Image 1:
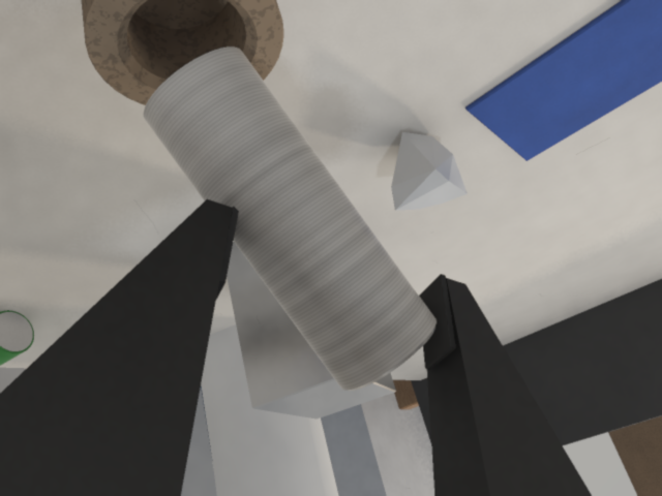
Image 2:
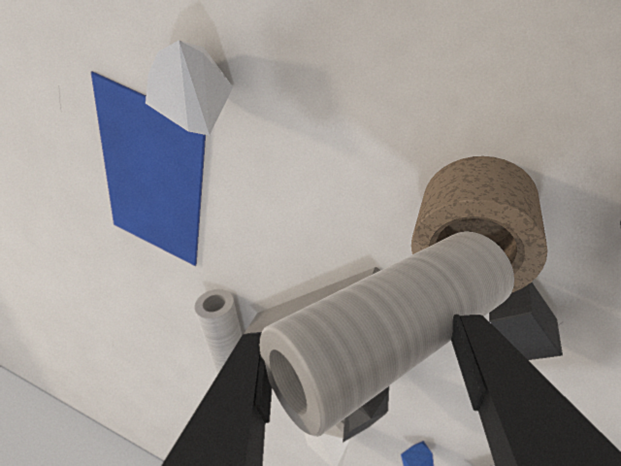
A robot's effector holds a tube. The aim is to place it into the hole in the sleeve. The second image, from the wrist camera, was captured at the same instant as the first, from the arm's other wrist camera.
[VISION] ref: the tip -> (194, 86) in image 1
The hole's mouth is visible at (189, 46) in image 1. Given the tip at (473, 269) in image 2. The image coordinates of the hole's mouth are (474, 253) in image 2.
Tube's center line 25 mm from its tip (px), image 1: (267, 187)
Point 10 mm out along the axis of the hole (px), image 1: (197, 81)
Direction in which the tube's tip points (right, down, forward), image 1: [-0.59, -0.81, -0.02]
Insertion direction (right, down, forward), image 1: [-0.25, -0.87, 0.43]
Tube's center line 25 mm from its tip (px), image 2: (419, 301)
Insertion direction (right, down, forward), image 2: [0.37, -0.57, 0.73]
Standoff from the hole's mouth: 10 mm
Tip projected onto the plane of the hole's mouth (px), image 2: (475, 249)
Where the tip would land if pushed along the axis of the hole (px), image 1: (187, 52)
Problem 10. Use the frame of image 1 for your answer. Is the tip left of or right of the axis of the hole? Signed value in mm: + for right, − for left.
-1
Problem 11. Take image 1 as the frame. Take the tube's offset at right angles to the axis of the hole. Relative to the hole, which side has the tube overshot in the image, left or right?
Left
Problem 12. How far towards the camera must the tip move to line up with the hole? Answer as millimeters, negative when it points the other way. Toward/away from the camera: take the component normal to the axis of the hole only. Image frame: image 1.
1
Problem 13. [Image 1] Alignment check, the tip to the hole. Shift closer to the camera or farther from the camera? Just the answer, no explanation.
Closer
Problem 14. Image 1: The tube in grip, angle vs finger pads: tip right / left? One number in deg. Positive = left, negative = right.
51.0
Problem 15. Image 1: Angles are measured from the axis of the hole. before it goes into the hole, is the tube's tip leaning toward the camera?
yes
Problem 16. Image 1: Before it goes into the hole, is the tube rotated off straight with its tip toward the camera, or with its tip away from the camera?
It's rotated with its tip toward the camera.
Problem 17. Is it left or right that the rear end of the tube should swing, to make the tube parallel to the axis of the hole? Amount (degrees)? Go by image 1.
24.4° left
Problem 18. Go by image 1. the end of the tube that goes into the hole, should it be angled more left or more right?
right
